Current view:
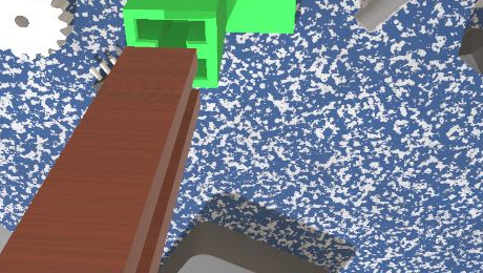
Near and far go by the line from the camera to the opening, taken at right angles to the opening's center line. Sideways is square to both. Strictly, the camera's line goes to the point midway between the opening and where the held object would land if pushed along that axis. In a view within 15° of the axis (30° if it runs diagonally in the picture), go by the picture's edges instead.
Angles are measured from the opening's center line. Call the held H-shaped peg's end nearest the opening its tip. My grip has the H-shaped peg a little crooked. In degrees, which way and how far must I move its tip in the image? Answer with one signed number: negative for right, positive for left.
2.5°
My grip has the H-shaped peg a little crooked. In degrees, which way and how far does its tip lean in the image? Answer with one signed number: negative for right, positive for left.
-2.5°
